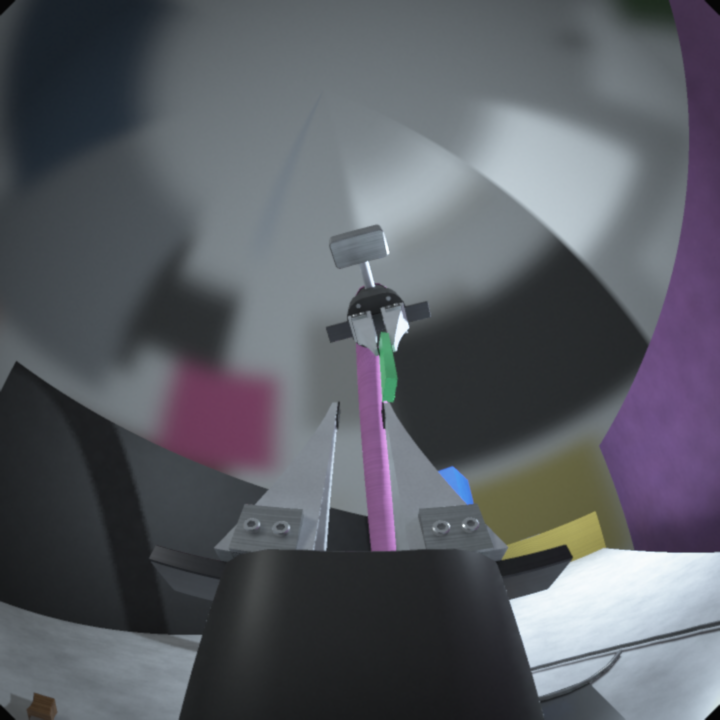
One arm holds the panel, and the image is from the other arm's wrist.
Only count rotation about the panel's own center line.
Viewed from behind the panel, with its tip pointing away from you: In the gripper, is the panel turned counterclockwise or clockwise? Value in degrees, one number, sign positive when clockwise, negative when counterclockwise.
-22

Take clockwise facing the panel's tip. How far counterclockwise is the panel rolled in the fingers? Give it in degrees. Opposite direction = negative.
-22
